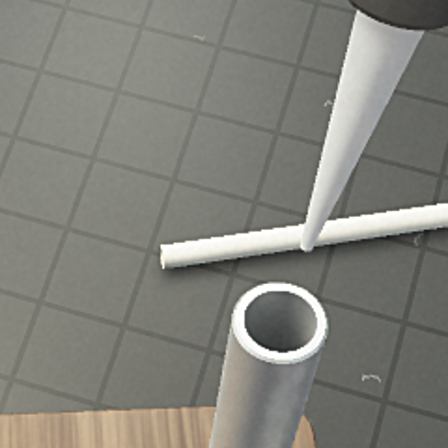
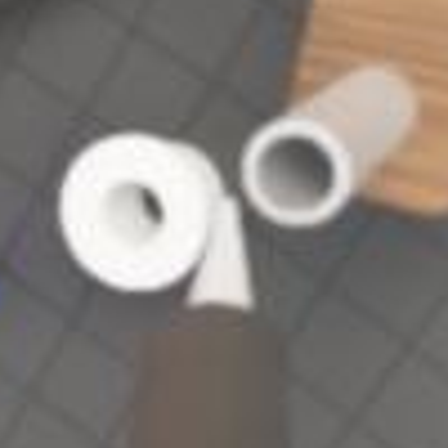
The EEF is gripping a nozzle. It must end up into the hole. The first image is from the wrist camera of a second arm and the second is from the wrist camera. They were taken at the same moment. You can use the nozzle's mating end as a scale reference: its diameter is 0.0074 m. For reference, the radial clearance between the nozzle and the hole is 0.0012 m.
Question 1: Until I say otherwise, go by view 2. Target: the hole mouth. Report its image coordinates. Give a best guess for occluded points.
(295,173)
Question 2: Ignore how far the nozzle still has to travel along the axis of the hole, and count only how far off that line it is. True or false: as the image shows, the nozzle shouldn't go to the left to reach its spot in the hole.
True
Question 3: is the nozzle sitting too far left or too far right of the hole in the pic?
too far left
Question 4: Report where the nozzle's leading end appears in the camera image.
(227,204)
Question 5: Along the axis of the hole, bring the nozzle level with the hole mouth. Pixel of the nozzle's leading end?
(273,168)
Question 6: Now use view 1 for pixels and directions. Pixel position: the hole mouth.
(280,320)
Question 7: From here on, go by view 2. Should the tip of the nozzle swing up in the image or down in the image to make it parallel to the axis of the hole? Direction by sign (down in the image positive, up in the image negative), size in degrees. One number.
+13
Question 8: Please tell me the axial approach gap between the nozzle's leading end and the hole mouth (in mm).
20.7
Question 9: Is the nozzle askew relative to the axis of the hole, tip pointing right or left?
Left
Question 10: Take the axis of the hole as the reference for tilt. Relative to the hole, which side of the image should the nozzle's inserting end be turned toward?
Right
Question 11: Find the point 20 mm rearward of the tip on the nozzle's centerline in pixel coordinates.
(220,295)
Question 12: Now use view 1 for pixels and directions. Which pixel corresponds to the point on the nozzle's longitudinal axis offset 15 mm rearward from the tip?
(345,140)
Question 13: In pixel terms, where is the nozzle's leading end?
(306,247)
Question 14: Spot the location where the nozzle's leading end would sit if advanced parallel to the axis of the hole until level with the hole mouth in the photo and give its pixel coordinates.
(283,338)
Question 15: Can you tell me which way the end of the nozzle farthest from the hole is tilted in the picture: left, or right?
Right
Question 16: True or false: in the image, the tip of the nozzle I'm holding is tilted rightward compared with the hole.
False
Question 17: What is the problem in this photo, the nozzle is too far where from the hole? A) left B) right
B
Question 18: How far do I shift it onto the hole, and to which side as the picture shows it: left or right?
0.9 mm to the left
